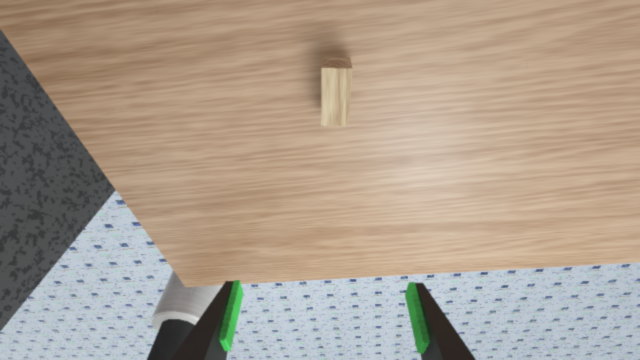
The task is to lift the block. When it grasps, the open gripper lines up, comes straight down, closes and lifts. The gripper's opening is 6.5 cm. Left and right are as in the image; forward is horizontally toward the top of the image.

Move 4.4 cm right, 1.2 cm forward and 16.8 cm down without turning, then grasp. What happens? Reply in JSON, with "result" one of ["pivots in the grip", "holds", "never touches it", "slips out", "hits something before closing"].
{"result": "hits something before closing"}

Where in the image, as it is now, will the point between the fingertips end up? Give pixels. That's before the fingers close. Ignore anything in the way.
(379, 89)
